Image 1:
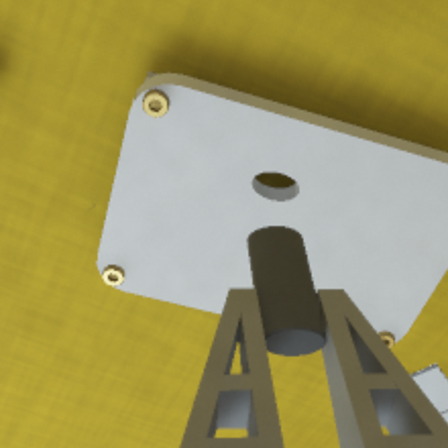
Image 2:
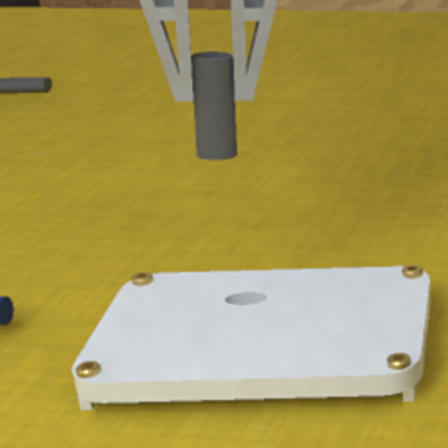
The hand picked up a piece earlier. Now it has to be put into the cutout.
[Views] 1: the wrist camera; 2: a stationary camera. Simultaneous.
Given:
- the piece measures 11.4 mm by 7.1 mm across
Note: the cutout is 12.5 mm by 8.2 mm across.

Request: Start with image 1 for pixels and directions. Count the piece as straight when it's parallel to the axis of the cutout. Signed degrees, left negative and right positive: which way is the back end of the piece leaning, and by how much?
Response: +5°
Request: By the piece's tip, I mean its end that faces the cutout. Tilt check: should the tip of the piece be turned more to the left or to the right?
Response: right
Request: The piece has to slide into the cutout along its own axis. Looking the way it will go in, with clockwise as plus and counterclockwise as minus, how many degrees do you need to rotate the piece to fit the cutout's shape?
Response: +13°
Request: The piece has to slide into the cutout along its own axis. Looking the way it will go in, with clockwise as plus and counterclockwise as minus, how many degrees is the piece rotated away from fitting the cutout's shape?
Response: -13°
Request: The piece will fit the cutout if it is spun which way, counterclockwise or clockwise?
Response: clockwise
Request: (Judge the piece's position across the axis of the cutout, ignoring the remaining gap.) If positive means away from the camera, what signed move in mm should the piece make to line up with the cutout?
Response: +13 mm
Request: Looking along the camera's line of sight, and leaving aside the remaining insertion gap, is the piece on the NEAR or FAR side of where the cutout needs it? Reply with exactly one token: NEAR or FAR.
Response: NEAR
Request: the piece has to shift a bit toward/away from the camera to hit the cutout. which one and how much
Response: away, 13 mm
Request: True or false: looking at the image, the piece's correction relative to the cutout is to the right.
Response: True
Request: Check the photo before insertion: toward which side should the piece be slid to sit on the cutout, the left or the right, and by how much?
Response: The right, 1 mm
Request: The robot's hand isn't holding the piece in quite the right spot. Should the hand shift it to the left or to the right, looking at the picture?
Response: It should shift it to the right.
